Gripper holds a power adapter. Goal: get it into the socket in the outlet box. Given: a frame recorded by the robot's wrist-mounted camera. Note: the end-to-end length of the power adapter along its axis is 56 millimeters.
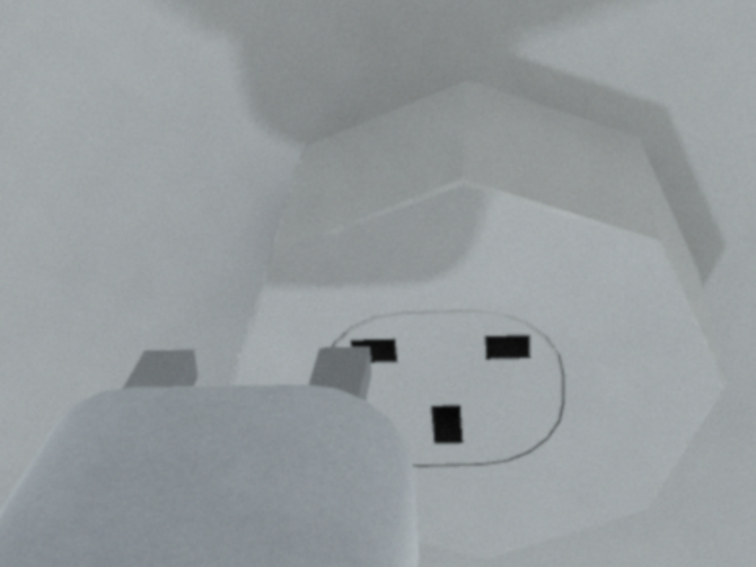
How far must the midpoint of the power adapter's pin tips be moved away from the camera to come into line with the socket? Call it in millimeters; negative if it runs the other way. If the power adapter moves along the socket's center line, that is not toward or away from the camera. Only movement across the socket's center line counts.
22.8

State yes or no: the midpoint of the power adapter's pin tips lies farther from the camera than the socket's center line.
No

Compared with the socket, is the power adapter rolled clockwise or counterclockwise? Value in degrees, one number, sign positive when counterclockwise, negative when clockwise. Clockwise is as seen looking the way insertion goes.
-1

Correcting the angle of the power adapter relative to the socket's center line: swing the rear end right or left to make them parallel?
Right

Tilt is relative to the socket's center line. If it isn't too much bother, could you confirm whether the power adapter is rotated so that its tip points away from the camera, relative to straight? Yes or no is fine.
Yes

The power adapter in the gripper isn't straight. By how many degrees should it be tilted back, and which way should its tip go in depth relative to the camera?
9°, tip toward the camera

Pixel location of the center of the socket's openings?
(444, 392)

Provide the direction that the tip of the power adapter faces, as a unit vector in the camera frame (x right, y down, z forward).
[0.00, -0.38, 0.93]

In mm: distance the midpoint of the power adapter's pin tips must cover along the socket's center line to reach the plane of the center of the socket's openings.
34.4 mm

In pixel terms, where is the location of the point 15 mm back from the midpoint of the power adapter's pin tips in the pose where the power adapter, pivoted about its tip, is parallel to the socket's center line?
(244, 514)

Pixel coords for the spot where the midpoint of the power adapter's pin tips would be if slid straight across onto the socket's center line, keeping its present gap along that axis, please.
(434, 560)

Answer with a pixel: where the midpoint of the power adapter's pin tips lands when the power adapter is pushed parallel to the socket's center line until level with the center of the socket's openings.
(306, 264)
